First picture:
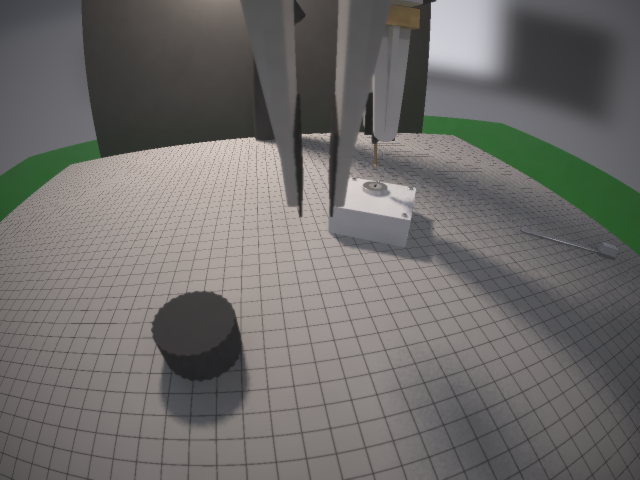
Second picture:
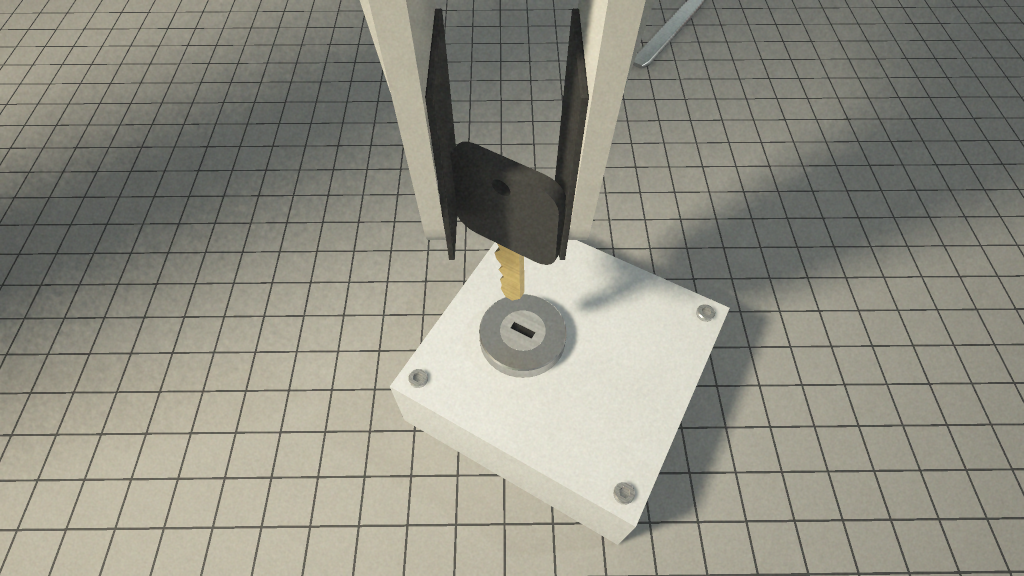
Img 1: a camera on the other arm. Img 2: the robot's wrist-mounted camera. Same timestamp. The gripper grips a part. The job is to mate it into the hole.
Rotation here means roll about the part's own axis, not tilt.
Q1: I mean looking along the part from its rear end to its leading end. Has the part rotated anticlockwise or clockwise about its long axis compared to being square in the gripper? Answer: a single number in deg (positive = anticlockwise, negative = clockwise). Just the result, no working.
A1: -31.5
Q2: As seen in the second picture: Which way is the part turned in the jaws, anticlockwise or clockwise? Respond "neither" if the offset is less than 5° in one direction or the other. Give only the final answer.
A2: Clockwise
